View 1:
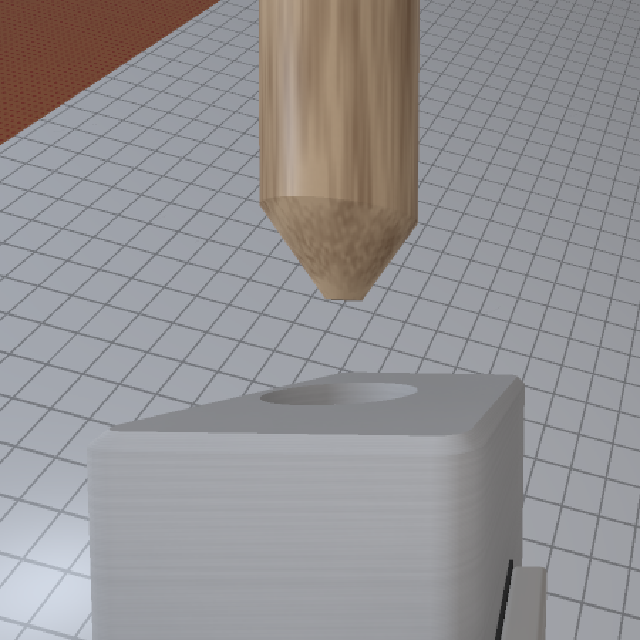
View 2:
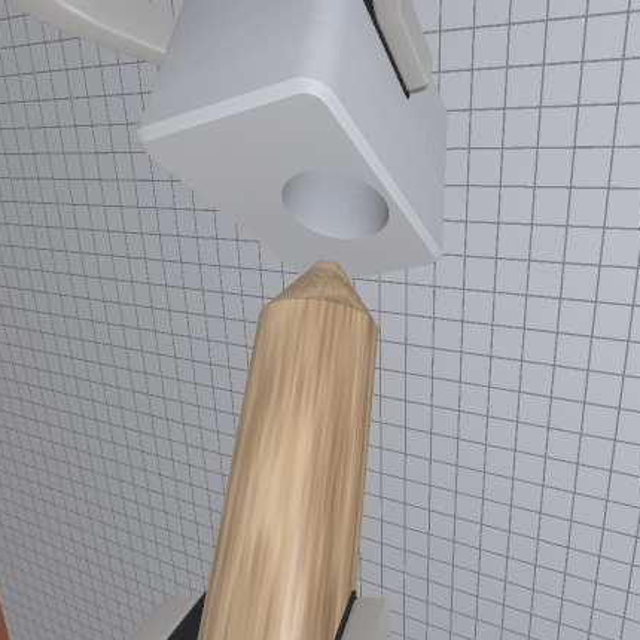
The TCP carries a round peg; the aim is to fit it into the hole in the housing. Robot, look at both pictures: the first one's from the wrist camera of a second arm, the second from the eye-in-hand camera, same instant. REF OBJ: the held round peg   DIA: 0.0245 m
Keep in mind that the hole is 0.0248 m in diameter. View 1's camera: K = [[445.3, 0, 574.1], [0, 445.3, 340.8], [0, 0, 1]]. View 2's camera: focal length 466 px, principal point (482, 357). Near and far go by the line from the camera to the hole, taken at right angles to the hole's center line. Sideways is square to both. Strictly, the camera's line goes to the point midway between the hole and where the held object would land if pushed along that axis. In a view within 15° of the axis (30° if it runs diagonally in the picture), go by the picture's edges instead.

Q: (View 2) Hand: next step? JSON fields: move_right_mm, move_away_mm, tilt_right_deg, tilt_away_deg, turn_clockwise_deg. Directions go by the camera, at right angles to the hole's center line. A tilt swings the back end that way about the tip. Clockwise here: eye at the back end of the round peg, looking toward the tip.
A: {"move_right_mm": -0.1, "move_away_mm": 0.0, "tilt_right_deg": 0, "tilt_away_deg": -1, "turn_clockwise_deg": 0}
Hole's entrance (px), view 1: (344, 392)
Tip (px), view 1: (344, 299)
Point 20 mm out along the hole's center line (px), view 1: (344, 280)
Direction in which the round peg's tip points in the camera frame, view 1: [-0.02, 1.00, 0.04]
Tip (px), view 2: (328, 267)
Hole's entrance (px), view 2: (337, 208)
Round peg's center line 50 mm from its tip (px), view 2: (297, 495)
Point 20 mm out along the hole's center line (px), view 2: (326, 280)
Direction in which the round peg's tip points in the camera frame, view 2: [0.00, -0.93, 0.36]
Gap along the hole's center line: 16.5 mm
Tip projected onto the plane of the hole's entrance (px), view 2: (337, 208)
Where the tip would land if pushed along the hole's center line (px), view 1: (344, 392)
